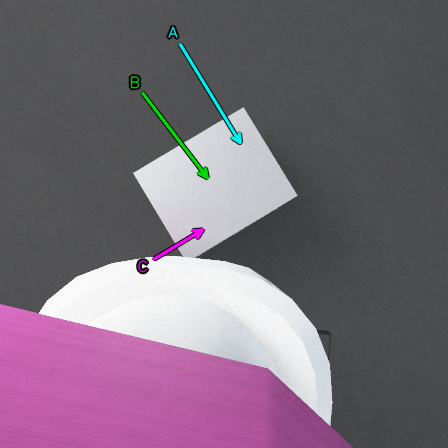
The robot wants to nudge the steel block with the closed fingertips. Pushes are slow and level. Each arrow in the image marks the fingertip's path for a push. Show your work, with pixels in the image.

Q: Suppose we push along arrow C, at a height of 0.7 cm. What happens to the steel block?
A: Center of mass: [216, 189]
Path: [154, 258] to [202, 230]
Looking along the push, its line passes 1.6 cm right of the center of mass.
Pushing on the right turns it counterclockwise.
Answer: It slides, and turns counterclockwise by about 20° (seen from above).
